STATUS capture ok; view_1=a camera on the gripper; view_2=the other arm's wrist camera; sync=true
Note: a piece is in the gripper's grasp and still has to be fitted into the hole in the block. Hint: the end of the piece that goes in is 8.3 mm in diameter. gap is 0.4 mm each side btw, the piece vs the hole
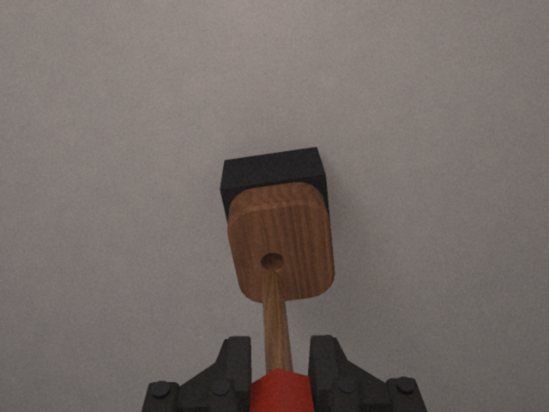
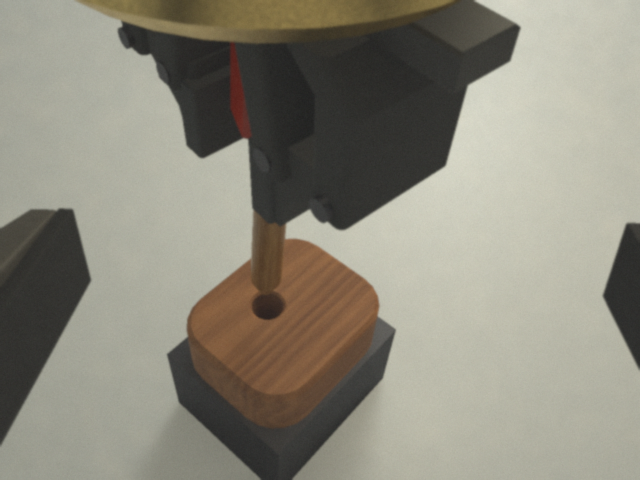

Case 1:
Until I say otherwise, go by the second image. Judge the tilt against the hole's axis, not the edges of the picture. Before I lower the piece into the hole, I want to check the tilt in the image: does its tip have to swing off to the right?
Yes
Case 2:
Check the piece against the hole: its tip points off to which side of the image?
Left
